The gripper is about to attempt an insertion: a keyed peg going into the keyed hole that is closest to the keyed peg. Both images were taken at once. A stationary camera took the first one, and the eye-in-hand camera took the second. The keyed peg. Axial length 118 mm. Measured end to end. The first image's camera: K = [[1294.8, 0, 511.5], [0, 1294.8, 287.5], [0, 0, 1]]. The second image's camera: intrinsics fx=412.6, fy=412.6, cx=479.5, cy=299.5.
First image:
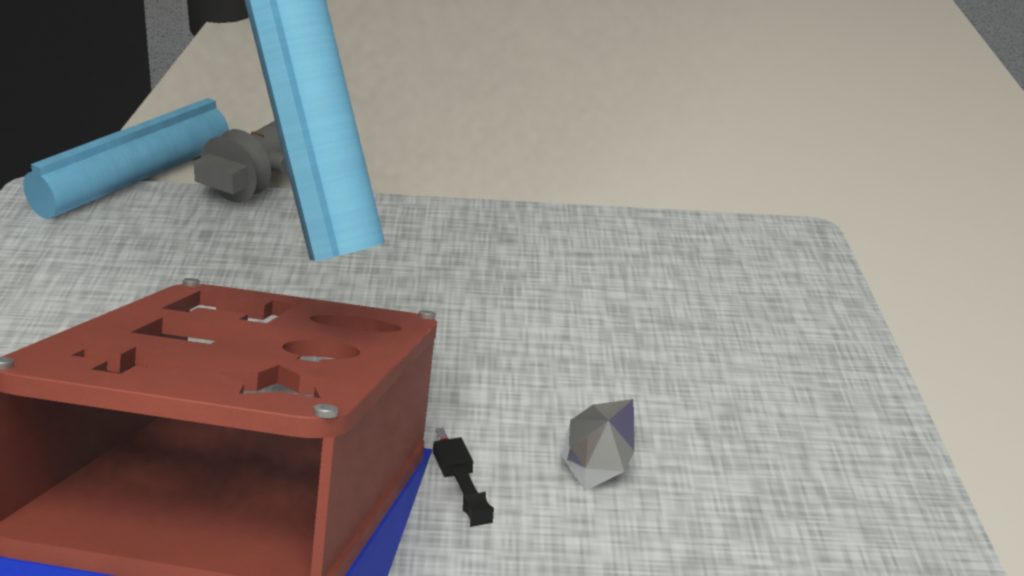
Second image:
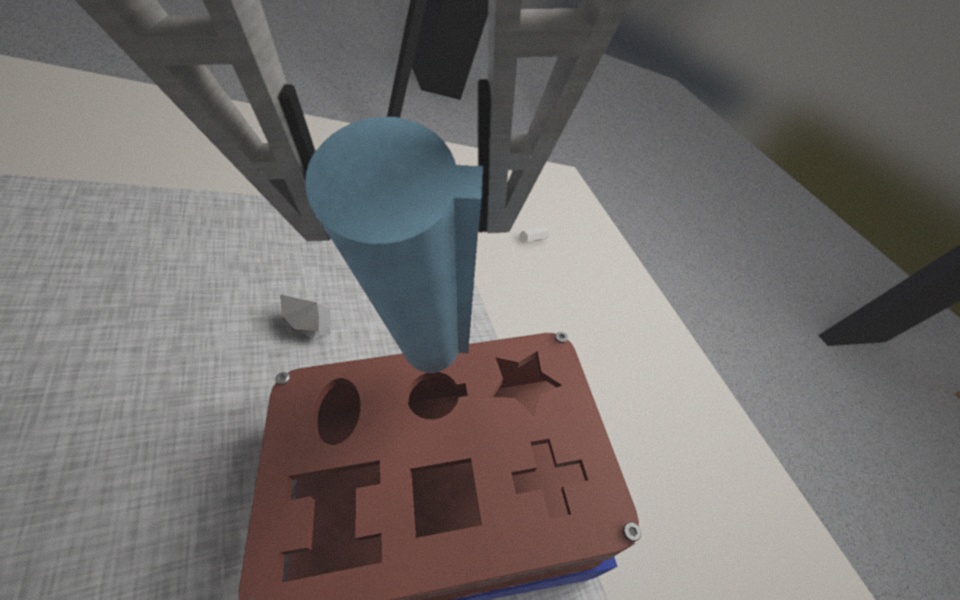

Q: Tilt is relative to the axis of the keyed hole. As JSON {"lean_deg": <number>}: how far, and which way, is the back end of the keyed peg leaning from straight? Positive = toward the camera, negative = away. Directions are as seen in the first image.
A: {"lean_deg": -6}
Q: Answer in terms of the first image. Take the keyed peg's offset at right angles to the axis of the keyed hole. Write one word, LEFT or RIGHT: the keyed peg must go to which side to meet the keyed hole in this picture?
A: LEFT
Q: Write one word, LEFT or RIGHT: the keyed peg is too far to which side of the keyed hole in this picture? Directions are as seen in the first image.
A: RIGHT
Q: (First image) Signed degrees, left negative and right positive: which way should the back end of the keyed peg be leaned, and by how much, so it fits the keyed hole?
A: +19°
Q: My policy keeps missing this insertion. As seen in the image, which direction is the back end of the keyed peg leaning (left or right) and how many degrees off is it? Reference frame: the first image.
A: Left, 19 degrees
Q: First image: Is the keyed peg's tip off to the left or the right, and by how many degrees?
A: The right, 19°
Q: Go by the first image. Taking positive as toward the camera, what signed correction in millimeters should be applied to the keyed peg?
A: -4.3 mm
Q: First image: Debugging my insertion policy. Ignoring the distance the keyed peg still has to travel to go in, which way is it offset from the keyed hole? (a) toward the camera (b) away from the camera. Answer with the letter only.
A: a
